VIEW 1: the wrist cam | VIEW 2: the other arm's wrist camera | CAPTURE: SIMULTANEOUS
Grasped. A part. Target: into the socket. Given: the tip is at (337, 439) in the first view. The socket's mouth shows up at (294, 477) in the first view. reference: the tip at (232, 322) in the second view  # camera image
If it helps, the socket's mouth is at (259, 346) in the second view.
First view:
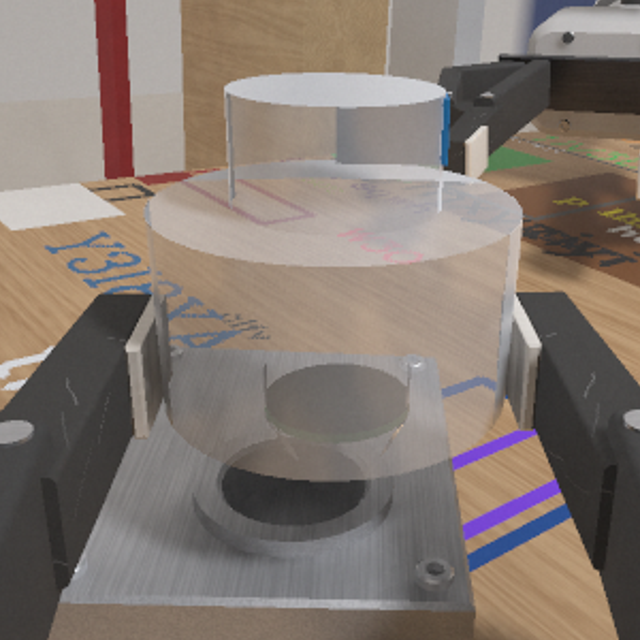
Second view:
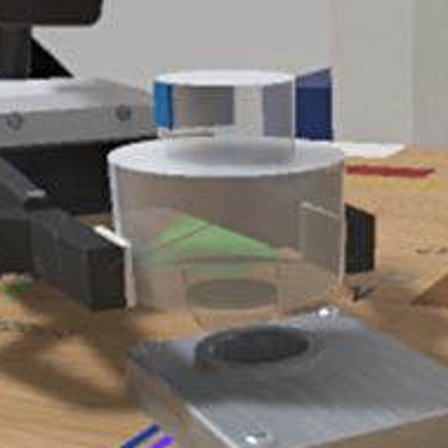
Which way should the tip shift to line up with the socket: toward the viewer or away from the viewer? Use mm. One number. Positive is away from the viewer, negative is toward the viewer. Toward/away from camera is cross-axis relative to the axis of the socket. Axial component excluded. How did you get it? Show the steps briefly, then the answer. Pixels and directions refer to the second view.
The second view: tip at (232, 322), socket at (259, 346)
The first view: tip at (337, 439), socket at (294, 477)
Let g be the gap along the axis, d the offset away from the second view's camera, and s the offset to the right in the second view
s ≈ -6.0 mm
In the second view it looks 6.0 mm out along the axis: 0.94 g + 0.33 d = 6.0
In the first view it looks 5.9 mm out along the axis: 0.83 g - 0.5 d + 0.25 s = 5.9
Solving: g = 7.3 mm, d = -2.7 mm
So: 2.7
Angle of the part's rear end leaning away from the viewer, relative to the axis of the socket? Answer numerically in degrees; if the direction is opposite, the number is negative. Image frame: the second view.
1
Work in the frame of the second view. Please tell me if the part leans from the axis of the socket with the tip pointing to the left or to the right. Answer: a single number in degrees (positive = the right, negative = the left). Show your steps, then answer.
Tip at (232, 322)
50 mm back along its center line: (226, 101)
If it were straight, that would be at (217, 102)
The difference has a component of 8.8 px to the right
At about 4.58 px/mm, that's 8.8 / 4.58 = 1.9 mm
Its rear end leans asin(1.9 / 50) = 2° that way, so its tip points to the left
So: -2
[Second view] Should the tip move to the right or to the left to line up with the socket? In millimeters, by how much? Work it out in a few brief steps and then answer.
Tip at (232, 322), socket at (259, 346)
Gap along the axis ≈ 7.3 mm
Pushed straight in, it lands at (234, 351)
Its miss has a component of 24.8 px to the left
Scale that way ≈ 4.13 px/mm
Offset = 24.8 / 4.13 = 6.0 mm
So: 6.0 mm right
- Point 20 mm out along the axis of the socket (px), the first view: (297, 366)
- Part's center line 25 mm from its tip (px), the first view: (337, 293)
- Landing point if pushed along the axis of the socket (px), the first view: (335, 478)
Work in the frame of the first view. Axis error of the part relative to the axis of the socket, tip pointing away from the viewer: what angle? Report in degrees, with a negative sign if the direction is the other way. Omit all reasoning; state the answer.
0
